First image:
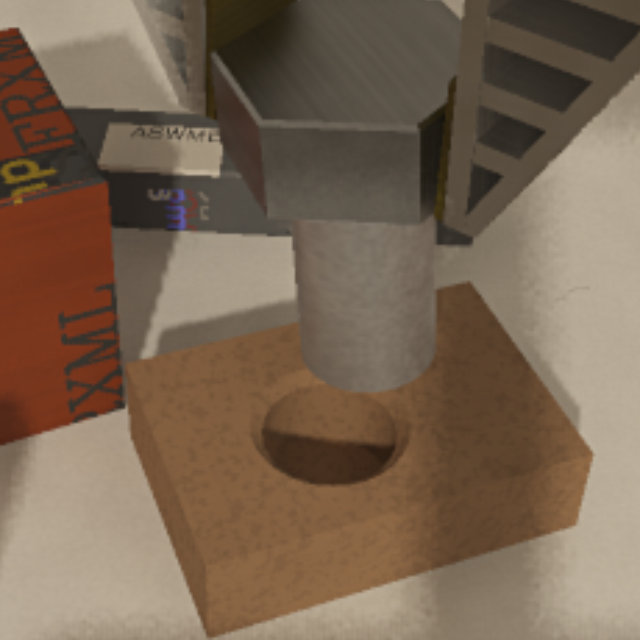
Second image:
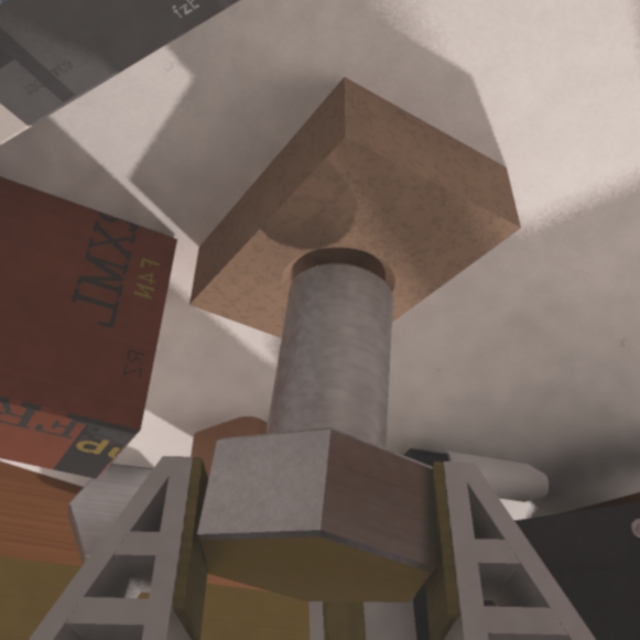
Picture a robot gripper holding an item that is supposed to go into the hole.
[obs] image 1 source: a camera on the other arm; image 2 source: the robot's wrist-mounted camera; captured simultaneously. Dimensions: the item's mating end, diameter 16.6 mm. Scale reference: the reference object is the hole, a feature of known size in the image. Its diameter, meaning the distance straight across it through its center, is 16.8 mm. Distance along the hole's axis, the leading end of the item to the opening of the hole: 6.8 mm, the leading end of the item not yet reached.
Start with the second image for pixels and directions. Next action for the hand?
Swing the item's tail end 5.5 degrees right, pivoting on its leading end. Move the item 1 mm left and 7 mm farther from the camera. Then push it straight in.
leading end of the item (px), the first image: [368, 352]
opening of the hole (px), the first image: [330, 423]
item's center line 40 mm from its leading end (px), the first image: [356, 70]
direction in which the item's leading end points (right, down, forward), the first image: [0.05, 0.79, 0.61]
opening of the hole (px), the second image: [338, 283]
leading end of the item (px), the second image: [341, 290]
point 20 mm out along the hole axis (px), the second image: [338, 387]
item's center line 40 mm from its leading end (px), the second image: [313, 556]
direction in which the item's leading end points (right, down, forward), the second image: [0.12, -0.75, 0.65]
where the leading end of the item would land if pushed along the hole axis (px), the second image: [341, 257]
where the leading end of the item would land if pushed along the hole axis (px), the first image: [365, 391]

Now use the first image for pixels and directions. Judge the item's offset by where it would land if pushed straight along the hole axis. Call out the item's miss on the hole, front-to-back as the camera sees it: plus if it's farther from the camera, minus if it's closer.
+6 mm
